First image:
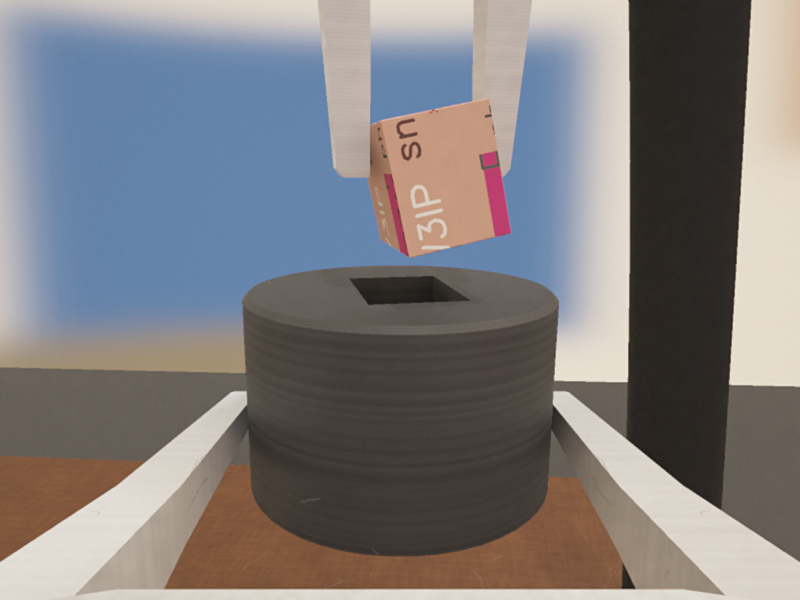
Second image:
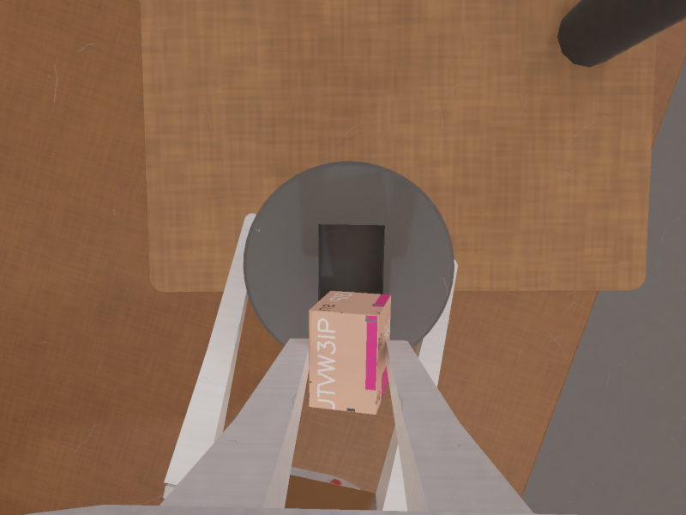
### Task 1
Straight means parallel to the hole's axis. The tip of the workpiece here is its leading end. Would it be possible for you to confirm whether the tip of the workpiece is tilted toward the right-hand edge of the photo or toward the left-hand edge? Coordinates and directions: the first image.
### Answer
It is tilted toward the right-hand edge.
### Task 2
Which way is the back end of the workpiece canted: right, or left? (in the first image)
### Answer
It's canted left.
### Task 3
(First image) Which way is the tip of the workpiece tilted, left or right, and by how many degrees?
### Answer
Right, 12.0 degrees
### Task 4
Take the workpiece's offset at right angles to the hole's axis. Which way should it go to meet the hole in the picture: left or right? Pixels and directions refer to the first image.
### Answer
Left
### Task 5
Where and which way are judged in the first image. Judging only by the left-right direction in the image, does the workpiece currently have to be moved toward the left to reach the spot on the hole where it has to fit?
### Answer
Yes
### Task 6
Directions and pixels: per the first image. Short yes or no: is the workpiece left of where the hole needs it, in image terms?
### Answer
No
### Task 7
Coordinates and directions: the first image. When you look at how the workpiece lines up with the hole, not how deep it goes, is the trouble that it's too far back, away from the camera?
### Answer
No
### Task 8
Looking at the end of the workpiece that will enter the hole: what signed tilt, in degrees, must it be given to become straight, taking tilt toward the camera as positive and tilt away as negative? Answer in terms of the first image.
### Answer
2.7°
